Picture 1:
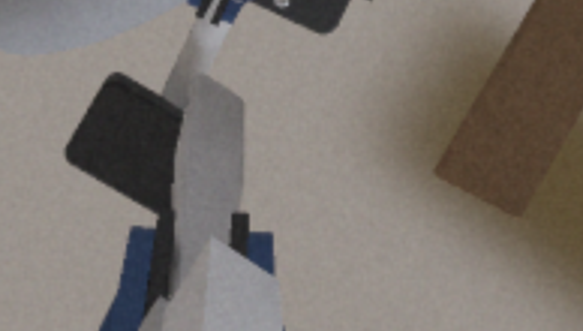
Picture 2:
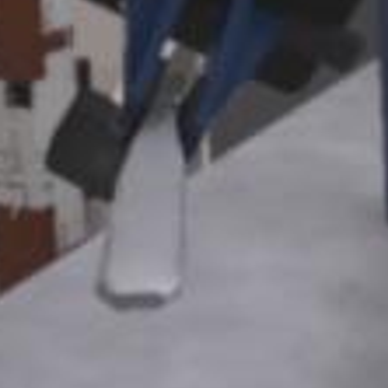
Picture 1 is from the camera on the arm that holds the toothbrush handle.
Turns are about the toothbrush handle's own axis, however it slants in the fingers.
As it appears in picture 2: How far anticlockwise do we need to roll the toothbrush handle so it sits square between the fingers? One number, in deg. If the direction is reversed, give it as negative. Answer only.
-29

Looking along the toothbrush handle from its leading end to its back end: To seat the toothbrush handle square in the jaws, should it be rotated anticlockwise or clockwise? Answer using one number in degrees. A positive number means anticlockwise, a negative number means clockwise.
-29
